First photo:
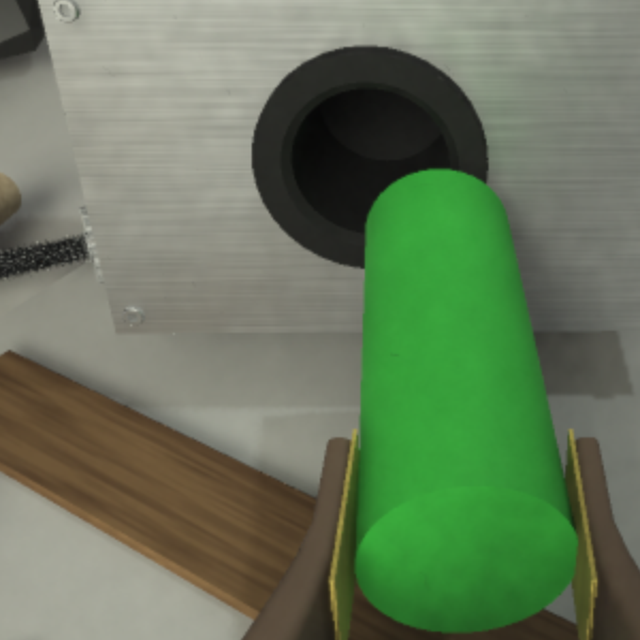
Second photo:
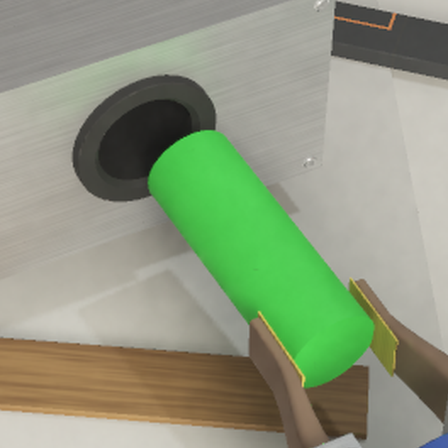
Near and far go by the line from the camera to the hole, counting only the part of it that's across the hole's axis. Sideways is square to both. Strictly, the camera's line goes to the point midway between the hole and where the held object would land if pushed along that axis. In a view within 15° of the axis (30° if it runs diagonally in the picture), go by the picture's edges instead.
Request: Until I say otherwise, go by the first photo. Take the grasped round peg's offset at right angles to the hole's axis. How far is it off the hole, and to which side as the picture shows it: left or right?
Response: 16.2 mm to the right

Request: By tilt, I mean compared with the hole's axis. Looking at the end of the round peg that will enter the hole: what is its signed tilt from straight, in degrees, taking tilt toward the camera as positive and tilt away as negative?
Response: 3°

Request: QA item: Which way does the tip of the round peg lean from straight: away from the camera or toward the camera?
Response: The tip leans 3° toward the camera.

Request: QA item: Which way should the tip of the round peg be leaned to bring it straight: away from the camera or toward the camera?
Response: The tip should be leaned 3° away from the camera.

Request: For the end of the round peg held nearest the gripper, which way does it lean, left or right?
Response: right

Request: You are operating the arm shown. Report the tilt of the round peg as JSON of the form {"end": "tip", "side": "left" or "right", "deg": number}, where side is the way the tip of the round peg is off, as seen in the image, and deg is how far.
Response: {"end": "tip", "side": "left", "deg": 5}

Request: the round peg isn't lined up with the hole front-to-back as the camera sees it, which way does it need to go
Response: forward, toward the camera
